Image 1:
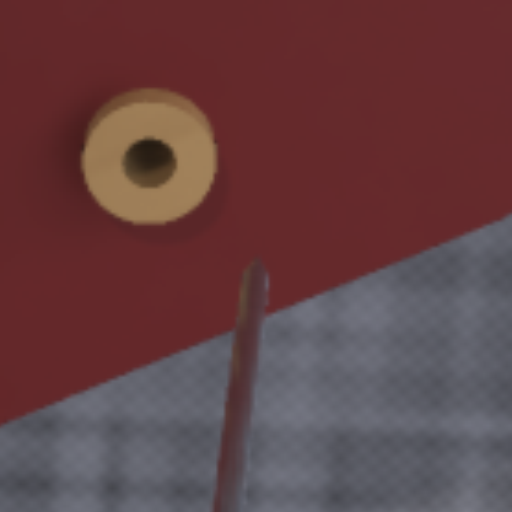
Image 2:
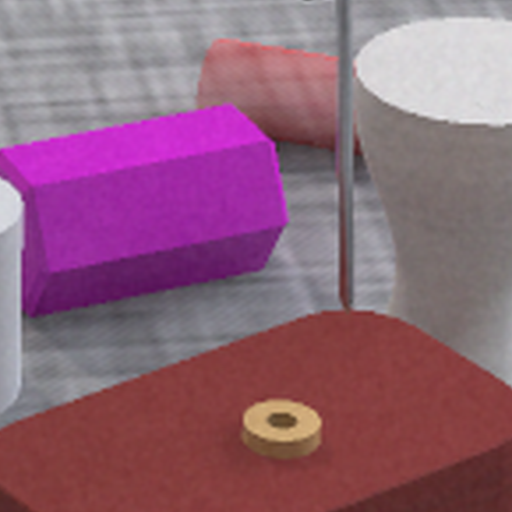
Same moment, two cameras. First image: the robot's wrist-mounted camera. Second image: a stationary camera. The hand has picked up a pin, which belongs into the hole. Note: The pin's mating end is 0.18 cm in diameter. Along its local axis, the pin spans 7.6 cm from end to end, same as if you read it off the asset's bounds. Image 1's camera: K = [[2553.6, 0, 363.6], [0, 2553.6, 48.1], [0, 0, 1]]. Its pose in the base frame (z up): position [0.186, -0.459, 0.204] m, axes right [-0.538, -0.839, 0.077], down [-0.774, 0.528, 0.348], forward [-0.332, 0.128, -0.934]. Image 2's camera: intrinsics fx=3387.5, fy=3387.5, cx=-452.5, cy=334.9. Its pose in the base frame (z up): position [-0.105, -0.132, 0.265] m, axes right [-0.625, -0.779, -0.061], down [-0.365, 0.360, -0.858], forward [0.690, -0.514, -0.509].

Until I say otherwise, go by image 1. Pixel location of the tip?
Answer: [257, 257]
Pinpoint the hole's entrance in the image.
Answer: [149, 163]
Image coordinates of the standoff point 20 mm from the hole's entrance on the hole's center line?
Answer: [148, 283]
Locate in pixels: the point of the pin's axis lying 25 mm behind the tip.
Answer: [230, 481]
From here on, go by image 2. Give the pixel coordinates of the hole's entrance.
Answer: [281, 420]
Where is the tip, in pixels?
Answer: [347, 314]
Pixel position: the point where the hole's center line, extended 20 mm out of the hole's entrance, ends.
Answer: [290, 282]
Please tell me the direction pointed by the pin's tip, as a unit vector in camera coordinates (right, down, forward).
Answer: [0.15, 0.78, 0.60]
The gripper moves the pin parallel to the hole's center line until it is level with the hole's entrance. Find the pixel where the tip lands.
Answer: [340, 417]
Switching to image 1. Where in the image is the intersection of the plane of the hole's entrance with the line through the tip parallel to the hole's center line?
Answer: [250, 169]
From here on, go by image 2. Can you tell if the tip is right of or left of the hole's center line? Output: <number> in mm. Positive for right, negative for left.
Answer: 7.1
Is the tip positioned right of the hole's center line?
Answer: yes
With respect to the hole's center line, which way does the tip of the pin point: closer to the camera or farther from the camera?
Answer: farther
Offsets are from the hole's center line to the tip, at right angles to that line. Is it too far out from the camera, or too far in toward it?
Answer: Too far out from the camera, 1.7 mm.
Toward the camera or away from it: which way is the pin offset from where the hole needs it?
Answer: Away
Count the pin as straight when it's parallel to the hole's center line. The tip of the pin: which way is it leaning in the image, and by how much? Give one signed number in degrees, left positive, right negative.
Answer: -4°
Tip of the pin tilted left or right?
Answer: Right
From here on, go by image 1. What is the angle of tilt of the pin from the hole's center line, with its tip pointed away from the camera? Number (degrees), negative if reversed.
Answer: -6
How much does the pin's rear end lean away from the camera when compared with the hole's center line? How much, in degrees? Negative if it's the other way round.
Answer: 6
